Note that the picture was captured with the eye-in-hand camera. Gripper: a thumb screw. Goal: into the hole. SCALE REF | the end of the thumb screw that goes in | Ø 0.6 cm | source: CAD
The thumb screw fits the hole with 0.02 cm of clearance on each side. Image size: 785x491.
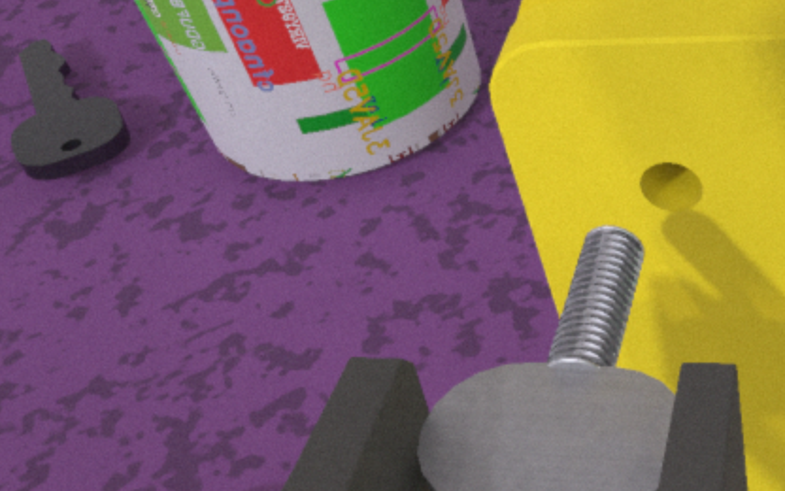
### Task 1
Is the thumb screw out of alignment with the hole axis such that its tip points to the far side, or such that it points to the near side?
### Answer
Near side
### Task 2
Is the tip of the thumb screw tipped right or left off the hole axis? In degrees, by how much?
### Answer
0.9° right
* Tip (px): (615, 246)
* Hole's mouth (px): (671, 187)
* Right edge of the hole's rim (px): (702, 195)
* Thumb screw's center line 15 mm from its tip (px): (581, 365)
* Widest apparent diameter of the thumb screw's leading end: 62 px
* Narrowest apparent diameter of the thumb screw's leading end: 42 px
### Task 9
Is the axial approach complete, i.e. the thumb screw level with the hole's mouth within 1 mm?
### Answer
No
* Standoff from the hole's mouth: 10 mm
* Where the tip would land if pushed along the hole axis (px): (632, 177)
